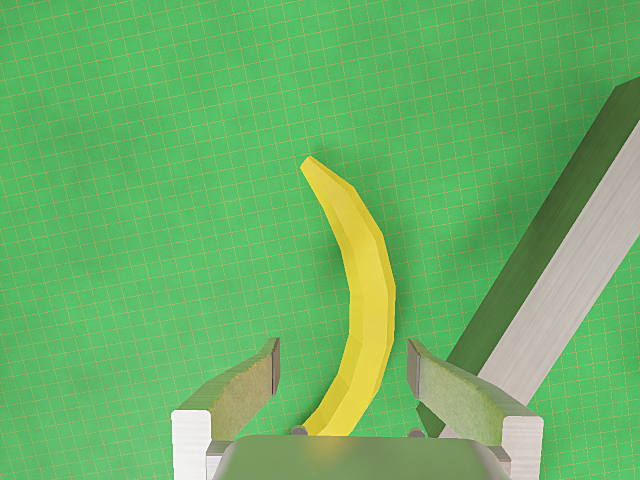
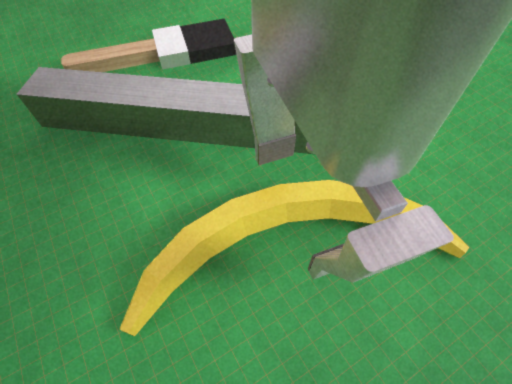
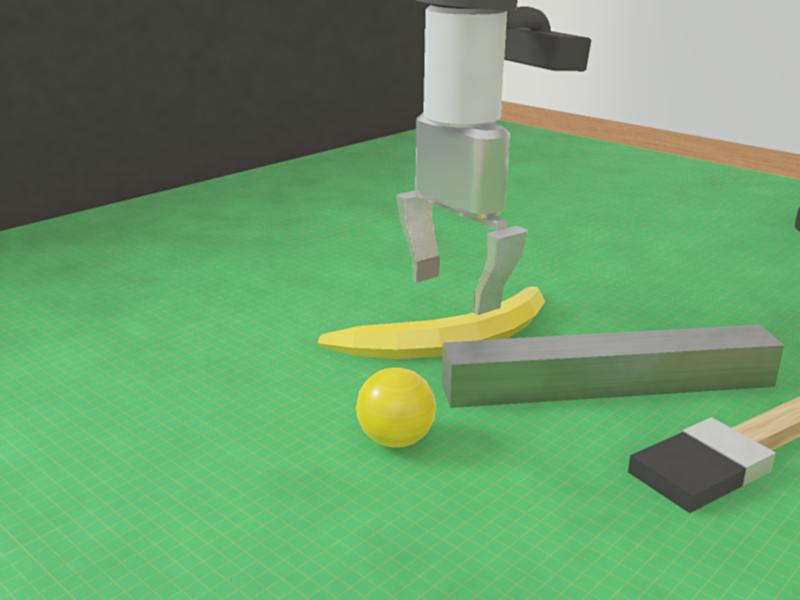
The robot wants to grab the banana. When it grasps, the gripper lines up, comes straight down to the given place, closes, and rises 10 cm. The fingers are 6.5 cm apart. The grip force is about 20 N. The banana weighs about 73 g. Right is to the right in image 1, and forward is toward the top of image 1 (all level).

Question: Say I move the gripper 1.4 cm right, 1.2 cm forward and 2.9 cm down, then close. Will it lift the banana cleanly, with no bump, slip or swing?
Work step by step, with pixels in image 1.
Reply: Open fingertips: [309, 315] and [418, 317]
Their height above the table: 0.8 cm
Way in: clear.
The fingers overlap it by 1.5 cm from their tips.
Width at the pads: 2.6 cm
Once gripped, the pads press on it head-on.
Weight: about 73 g
Center of mass: [349, 333], 1.3 cm horizontally from the middle of where it's gripped
The pads can hold that.
Answer: Yes.

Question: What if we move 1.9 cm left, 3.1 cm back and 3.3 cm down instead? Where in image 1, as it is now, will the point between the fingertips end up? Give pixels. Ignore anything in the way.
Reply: [310, 380]

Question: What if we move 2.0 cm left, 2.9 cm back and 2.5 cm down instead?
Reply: [308, 384]
